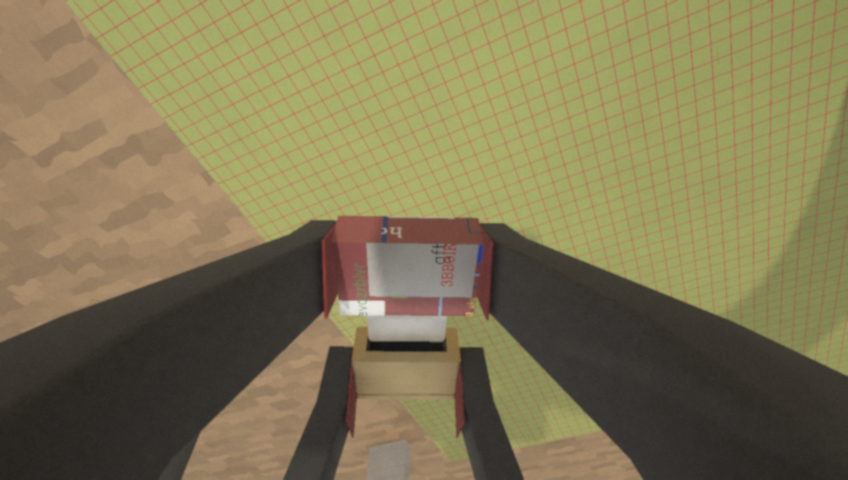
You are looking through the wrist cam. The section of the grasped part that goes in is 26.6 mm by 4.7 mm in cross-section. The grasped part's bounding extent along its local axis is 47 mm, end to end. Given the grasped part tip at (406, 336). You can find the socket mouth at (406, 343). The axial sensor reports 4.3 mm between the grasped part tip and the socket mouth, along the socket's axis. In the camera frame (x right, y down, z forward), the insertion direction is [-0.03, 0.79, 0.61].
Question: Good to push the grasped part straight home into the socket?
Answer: Yes. It's lined up and straight, so slide it straight in.

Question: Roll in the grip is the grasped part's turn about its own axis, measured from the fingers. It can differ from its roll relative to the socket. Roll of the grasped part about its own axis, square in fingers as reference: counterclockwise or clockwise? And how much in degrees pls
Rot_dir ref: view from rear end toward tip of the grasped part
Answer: 0.0°
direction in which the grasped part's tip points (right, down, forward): [-0.03, 0.79, 0.61]
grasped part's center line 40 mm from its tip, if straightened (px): (408, 248)
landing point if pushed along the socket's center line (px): (406, 343)
